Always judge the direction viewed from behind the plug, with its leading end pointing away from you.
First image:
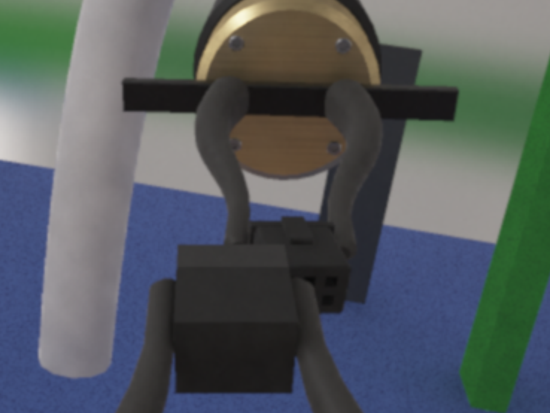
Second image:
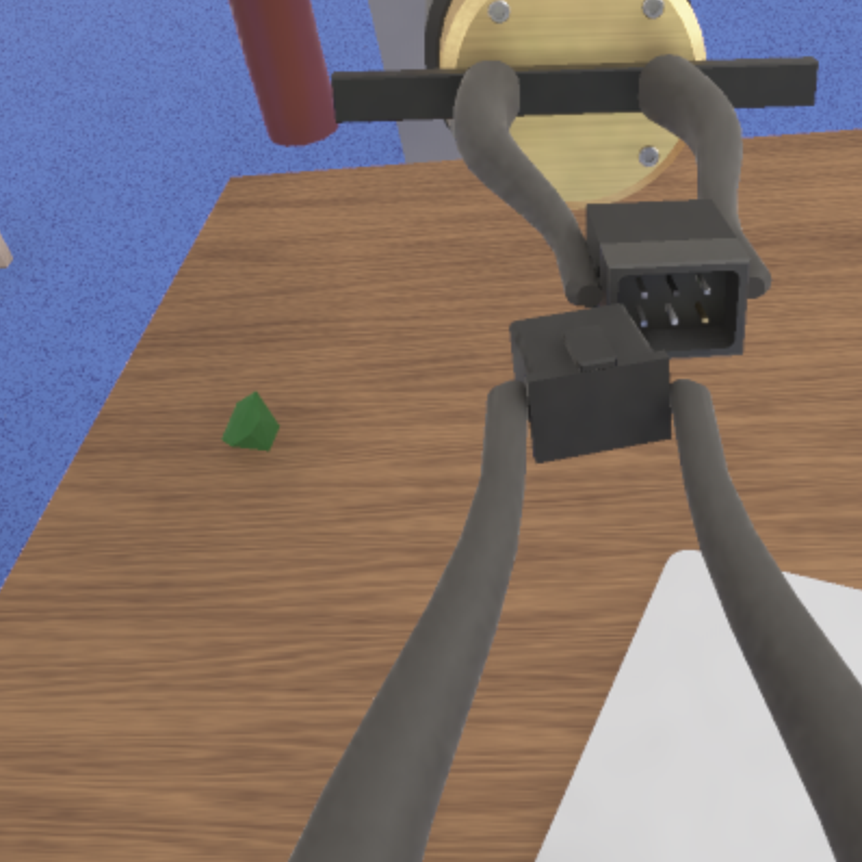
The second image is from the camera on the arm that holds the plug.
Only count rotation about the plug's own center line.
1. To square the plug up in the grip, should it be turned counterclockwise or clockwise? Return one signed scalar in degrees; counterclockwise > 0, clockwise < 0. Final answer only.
-4
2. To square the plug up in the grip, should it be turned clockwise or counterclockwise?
Clockwise
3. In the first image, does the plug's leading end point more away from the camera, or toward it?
Toward
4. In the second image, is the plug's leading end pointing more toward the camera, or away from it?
Away
